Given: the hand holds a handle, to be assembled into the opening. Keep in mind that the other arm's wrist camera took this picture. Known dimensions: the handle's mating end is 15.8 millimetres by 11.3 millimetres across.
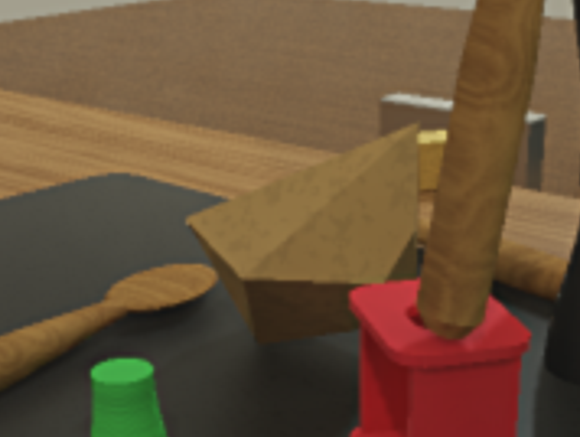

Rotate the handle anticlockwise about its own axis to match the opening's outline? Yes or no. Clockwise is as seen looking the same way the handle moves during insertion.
no
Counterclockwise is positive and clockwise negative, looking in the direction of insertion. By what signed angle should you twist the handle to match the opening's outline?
-11.9°
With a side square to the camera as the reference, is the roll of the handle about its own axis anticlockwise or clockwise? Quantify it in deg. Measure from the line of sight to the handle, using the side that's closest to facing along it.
35.5° anticlockwise
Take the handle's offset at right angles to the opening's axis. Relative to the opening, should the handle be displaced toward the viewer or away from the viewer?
Away from the viewer
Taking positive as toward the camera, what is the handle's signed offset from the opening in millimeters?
+13 mm
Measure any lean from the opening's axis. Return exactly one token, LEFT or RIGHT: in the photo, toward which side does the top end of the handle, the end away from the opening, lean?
RIGHT
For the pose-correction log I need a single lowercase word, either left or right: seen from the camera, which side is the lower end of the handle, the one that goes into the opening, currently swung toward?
left
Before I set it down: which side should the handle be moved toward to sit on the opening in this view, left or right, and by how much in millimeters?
Left, 1 millimeter
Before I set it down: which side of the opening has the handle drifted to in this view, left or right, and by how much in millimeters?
Right, 1 millimeter
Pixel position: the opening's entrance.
(439, 316)
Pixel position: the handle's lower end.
(445, 330)
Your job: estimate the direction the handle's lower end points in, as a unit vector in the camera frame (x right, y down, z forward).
[-0.14, 0.90, 0.41]
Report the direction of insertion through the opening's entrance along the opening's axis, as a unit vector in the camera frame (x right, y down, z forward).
[0.02, 0.89, 0.45]
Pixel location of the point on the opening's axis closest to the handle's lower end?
(439, 308)
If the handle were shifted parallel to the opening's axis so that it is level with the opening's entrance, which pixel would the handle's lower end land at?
(445, 339)
